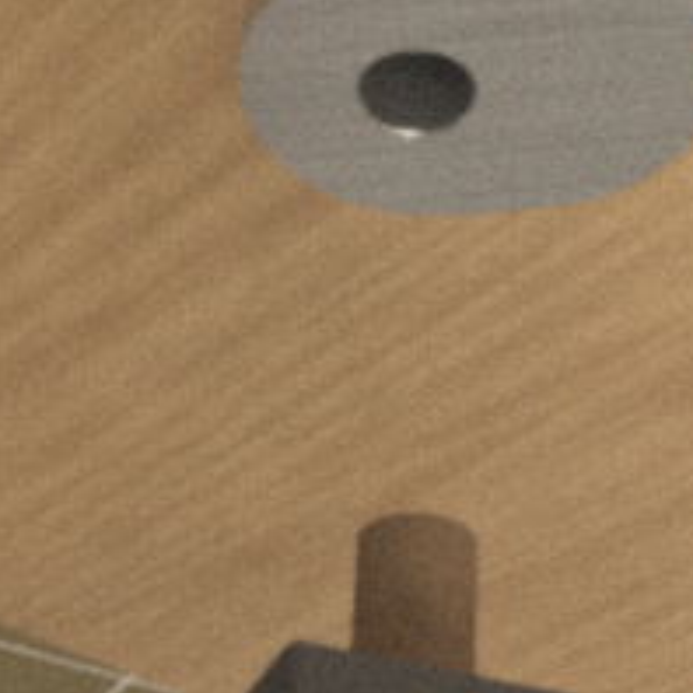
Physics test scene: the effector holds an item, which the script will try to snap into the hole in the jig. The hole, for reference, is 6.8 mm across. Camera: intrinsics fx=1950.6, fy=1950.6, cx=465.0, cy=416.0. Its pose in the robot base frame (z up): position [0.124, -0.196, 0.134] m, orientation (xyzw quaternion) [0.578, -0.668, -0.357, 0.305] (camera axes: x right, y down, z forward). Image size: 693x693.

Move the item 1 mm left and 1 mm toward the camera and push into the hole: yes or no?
No. Tilt the item's back end 2° toward the camera, pivoting on its leading end. Then make that move, and push it straight in.
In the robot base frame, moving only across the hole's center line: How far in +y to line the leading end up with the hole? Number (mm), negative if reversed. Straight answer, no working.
0
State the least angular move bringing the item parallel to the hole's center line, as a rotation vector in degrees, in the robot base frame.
[1, 2, 0]
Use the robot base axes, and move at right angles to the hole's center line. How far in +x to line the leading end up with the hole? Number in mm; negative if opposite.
1
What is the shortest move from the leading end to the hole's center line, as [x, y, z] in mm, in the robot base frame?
[1.0, 0.4, 0.0]
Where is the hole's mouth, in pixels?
[416, 94]
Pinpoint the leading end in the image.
[417, 541]
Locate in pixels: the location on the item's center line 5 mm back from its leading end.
[413, 632]
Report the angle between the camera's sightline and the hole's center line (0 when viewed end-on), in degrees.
47°
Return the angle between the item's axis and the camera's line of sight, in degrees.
62°
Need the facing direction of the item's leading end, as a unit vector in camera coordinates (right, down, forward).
[0.02, -0.85, 0.53]
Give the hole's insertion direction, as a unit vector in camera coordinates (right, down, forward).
[0.00, -0.83, 0.56]
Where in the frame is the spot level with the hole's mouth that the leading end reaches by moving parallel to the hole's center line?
[426, 105]
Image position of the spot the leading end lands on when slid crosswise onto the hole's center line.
[405, 532]
